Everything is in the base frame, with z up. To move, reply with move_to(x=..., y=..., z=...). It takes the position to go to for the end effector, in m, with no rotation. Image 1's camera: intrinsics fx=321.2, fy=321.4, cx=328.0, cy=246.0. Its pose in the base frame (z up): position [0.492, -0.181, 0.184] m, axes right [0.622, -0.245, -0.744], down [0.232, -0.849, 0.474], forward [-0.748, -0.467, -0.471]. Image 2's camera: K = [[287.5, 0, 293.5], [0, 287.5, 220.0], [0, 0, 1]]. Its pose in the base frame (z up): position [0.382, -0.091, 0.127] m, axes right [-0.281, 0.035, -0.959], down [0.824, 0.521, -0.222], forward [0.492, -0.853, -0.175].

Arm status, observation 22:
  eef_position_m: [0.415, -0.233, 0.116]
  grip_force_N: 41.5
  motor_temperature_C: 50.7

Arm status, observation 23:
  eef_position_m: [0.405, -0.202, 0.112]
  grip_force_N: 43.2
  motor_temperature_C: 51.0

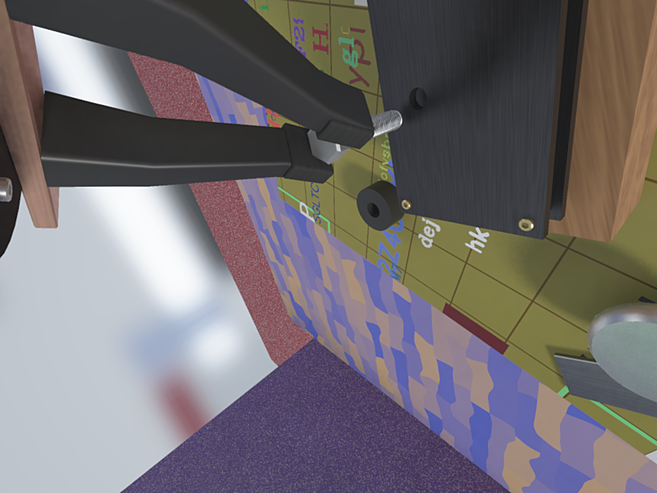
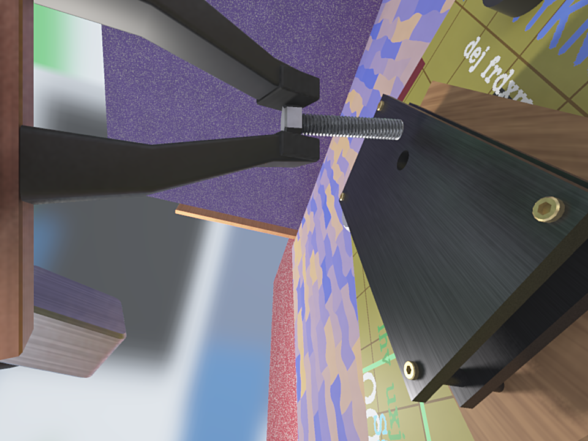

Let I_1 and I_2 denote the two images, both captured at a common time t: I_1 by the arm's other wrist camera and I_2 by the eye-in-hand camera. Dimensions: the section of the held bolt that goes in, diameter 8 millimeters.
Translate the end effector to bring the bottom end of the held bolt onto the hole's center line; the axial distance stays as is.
move_to(x=0.415, y=-0.196, z=0.112)
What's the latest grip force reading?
43.2 N
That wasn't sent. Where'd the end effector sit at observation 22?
[0.415, -0.233, 0.116]
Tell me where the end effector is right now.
[0.405, -0.202, 0.112]
